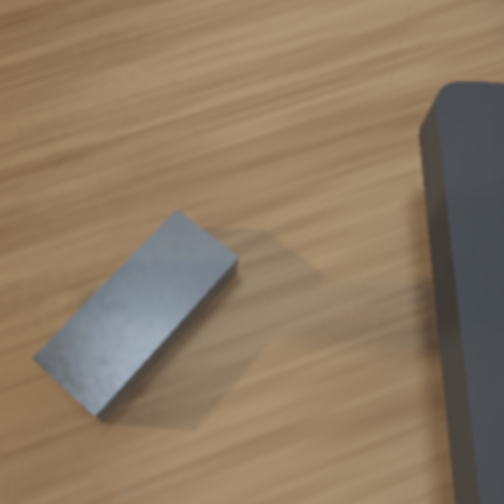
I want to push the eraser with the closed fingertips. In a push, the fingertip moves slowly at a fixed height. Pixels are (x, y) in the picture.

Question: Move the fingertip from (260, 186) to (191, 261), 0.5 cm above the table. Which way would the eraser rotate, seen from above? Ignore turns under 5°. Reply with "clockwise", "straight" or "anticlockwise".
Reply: straight
